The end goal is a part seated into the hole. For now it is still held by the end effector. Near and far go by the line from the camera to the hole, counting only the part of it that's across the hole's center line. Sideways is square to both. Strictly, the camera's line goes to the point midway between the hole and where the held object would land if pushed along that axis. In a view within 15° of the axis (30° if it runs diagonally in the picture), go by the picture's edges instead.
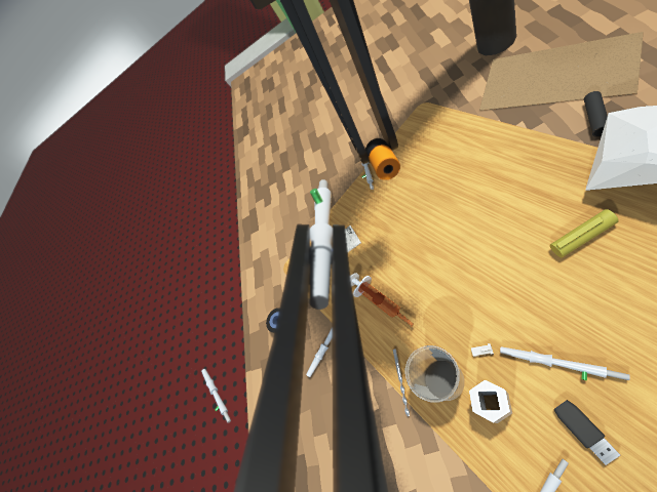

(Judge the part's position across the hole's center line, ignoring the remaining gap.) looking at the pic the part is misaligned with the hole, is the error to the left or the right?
to the left
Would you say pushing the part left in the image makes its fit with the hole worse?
Yes
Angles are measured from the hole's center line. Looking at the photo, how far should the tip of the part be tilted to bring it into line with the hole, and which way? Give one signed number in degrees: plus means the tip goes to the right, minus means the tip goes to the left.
-5°
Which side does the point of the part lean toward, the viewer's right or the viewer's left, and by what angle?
The viewer's right, 5°
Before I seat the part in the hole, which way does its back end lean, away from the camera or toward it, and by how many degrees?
Toward the camera, by 10 degrees.
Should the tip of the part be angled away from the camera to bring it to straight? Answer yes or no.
no
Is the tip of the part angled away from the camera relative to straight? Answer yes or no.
yes
